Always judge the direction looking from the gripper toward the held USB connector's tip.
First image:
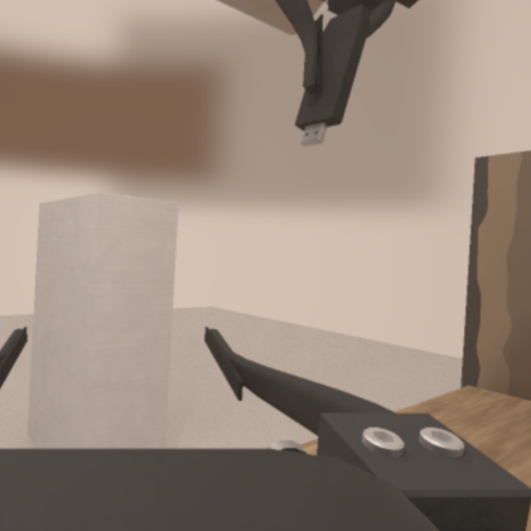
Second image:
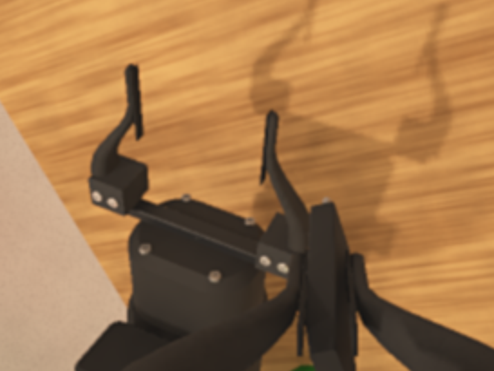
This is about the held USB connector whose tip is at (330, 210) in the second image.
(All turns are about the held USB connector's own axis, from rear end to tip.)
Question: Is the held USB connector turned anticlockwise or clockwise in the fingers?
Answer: anticlockwise
